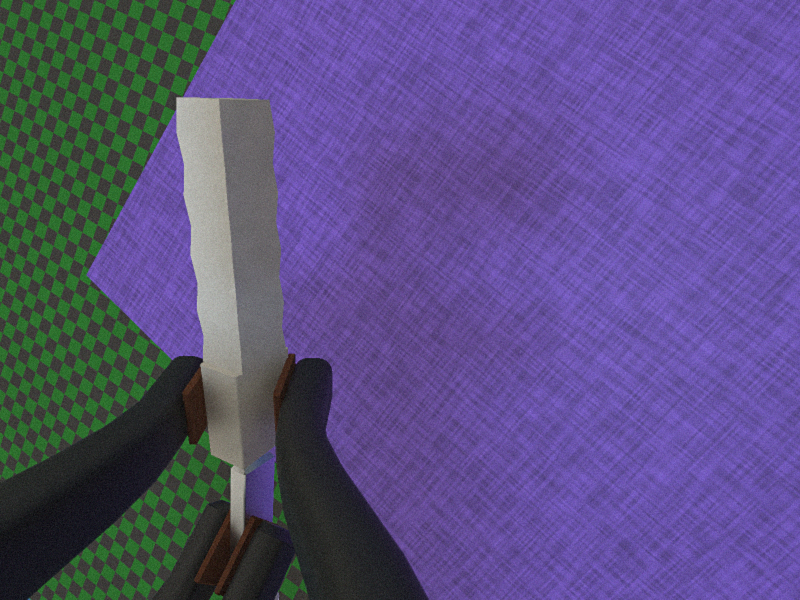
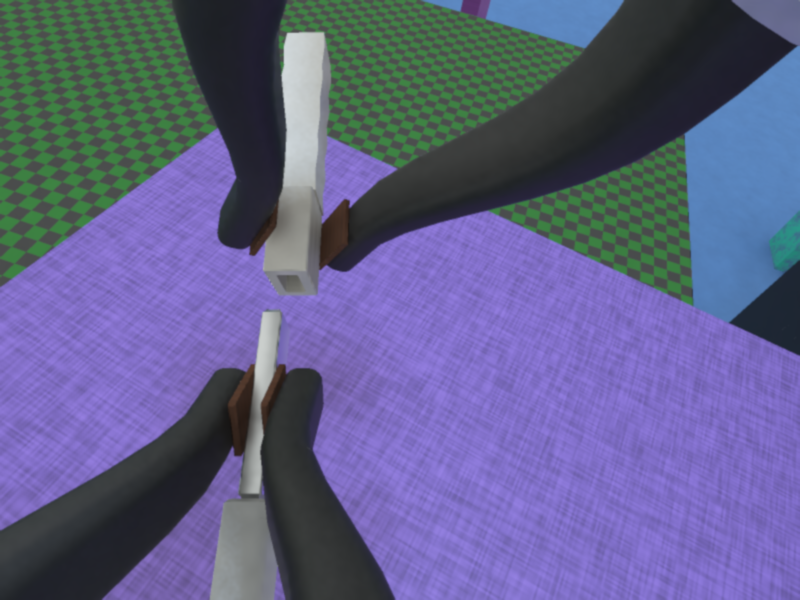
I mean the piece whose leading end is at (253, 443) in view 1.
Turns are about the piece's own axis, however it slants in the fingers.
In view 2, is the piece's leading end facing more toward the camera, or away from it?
toward
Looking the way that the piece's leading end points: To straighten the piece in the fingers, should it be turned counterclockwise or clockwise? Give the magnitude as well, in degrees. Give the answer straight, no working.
30.8° counterclockwise
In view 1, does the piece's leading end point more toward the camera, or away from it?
away
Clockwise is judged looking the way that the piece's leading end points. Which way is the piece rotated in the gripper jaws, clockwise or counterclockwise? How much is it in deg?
30.8° clockwise
